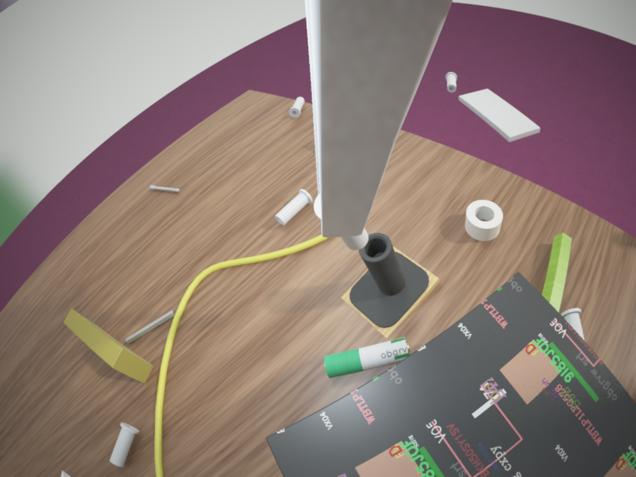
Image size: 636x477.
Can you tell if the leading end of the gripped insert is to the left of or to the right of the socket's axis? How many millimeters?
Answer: 6.5 mm left
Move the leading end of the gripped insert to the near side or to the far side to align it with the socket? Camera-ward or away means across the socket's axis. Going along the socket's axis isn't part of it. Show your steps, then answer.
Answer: Tip at (356, 238), socket at (374, 246)
Gap along the axis ≈ 26.1 mm
Pushed straight in, it lands at (370, 264)
Its miss has a component of 13.3 px to the near side
Scale that way ≈ 1.57 px/mm
Offset = 13.3 / 1.57 = 8.5 mm
So: Far side
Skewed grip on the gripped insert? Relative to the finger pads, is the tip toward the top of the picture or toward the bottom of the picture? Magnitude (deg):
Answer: Can't tell exactly from this view: probably between 9° up and 36° down. A closer look or another angle would help.
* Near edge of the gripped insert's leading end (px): (361, 248)
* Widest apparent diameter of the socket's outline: 22 px
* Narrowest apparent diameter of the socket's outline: 19 px
